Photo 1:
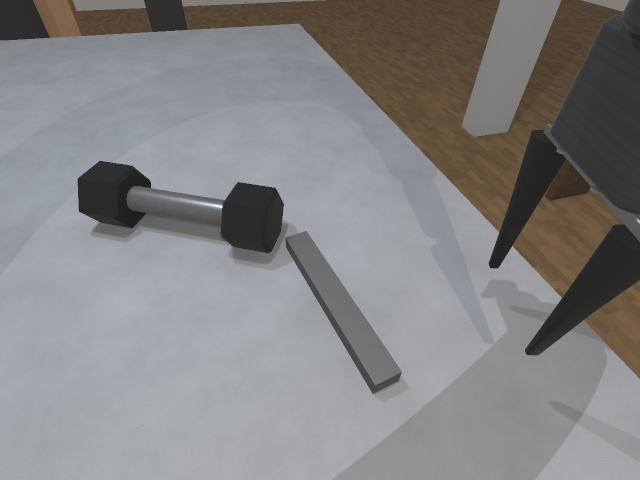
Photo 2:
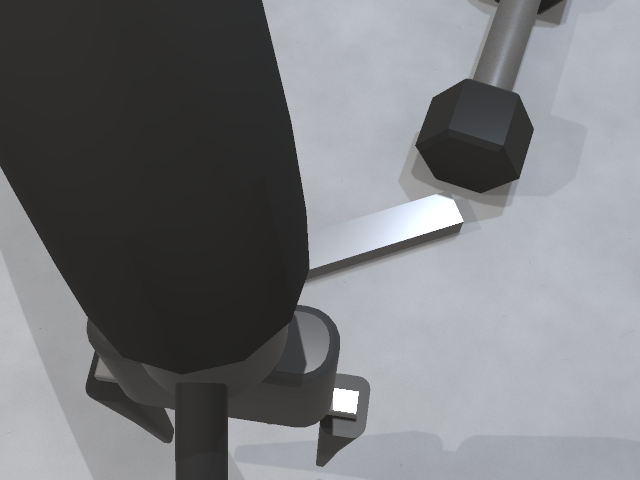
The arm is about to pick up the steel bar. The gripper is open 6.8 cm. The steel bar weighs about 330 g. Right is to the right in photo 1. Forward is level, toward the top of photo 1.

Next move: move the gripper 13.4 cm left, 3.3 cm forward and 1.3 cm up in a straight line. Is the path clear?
Yes.
